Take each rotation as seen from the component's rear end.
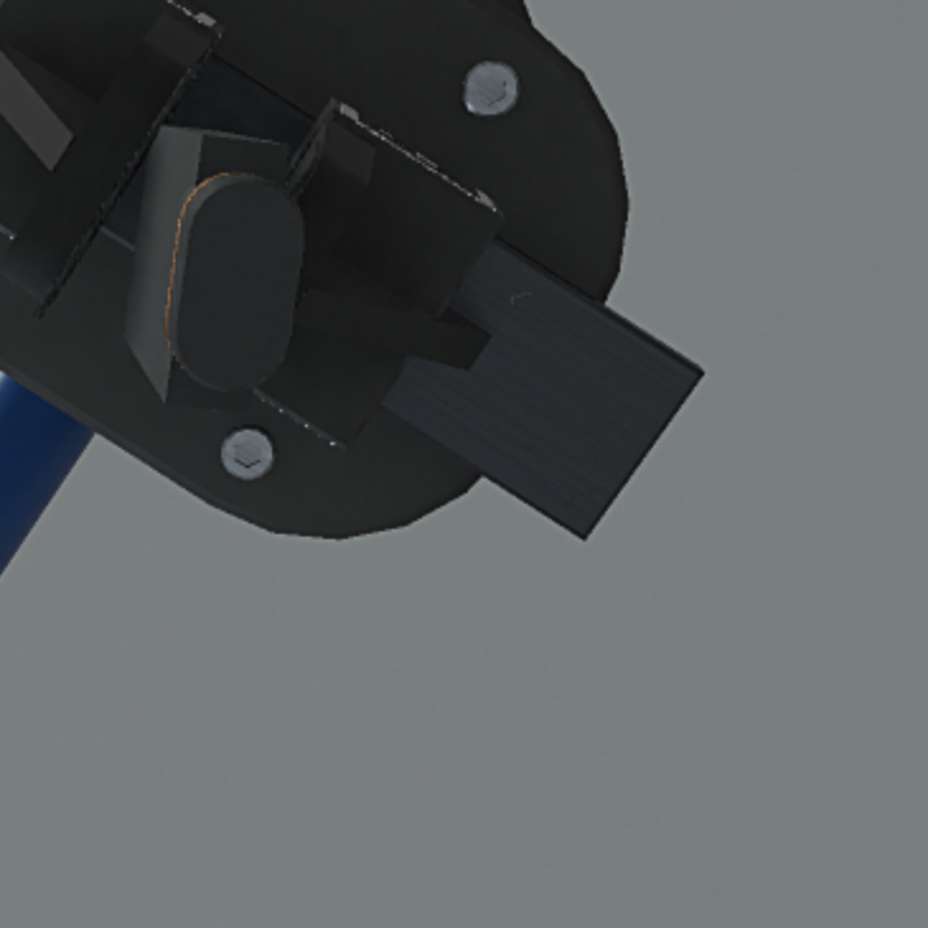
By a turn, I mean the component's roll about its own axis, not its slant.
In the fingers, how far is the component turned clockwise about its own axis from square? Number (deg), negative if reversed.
25
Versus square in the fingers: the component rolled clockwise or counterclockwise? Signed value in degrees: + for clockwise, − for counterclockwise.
25
